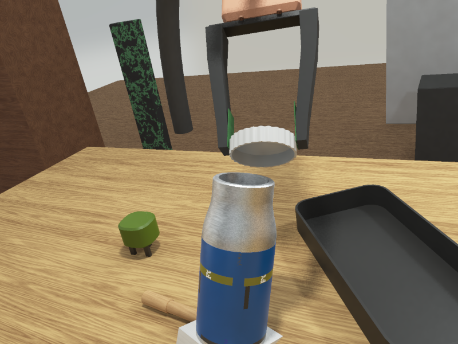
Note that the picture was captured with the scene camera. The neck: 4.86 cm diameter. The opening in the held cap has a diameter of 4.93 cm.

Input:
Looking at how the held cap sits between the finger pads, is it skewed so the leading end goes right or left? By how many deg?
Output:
0°
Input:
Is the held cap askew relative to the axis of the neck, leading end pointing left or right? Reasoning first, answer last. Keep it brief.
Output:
Leading end at [263, 155]
10 mm back along its center line: [262, 143]
If it were straight, that would be at [264, 142]
The difference has a component of 1.1 px left
At about 1.27 px/mm, that's 1.1 / 1.27 = 0.9 mm
Its tail end leans asin(0.9 / 10) = 5° that way, so its leading end points right
Answer: right
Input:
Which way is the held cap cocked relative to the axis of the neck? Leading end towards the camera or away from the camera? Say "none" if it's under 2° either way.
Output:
towards
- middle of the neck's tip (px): [243, 178]
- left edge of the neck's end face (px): [214, 176]
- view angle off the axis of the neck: 77°
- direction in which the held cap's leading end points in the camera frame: [-0.02, 0.94, -0.34]
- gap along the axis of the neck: 18.7 mm
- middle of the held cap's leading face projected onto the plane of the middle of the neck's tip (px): [260, 178]
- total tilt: 32°
